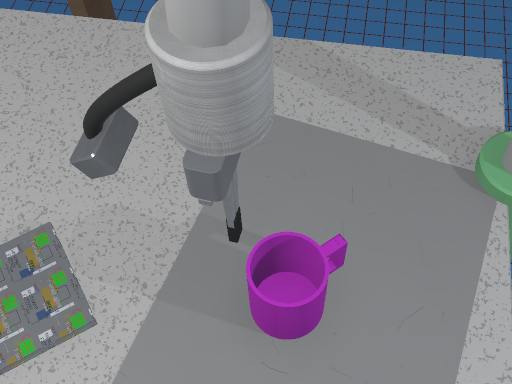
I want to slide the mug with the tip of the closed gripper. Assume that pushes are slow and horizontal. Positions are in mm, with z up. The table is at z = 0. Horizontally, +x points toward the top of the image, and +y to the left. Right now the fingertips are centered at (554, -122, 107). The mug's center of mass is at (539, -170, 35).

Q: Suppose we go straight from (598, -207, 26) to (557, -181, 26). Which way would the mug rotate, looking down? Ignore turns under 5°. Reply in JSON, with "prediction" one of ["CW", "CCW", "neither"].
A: {"prediction": "neither"}
